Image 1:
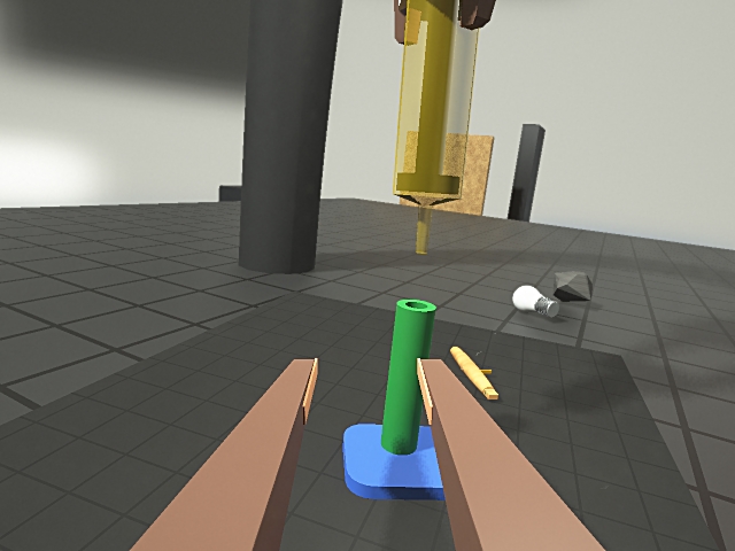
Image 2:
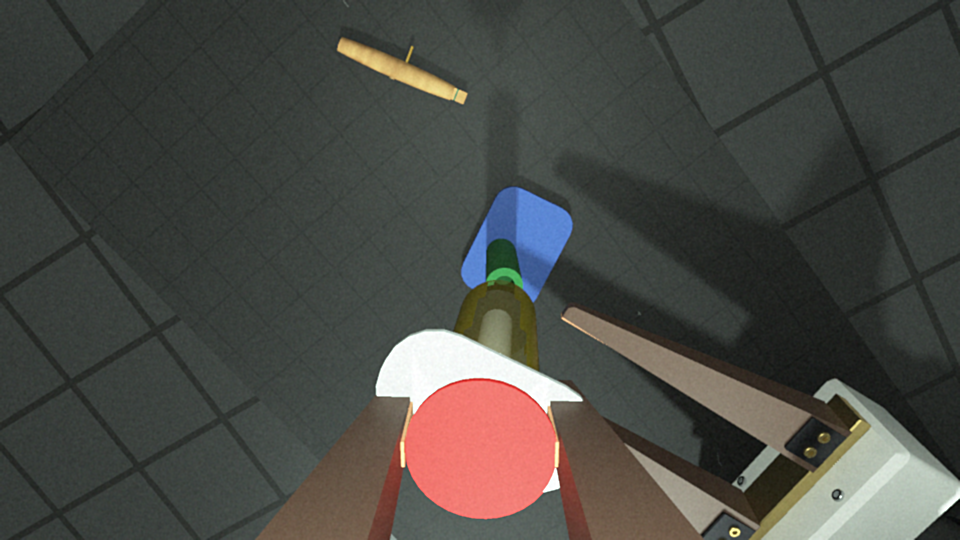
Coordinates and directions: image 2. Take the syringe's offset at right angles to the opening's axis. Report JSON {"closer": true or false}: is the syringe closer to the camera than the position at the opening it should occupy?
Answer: {"closer": true}
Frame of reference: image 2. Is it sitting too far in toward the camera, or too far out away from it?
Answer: Too far in toward the camera
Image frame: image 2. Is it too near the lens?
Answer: Yes
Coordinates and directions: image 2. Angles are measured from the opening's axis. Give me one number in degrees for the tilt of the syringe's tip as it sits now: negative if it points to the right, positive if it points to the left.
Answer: -3°
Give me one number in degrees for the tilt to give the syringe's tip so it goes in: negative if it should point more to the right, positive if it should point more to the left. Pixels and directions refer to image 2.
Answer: +3°
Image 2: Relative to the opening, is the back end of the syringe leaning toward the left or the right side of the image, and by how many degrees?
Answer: Toward the left side, 3 degrees
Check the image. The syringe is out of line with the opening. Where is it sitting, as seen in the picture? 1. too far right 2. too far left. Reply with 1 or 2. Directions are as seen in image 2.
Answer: 2
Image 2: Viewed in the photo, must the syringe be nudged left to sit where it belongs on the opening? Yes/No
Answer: No
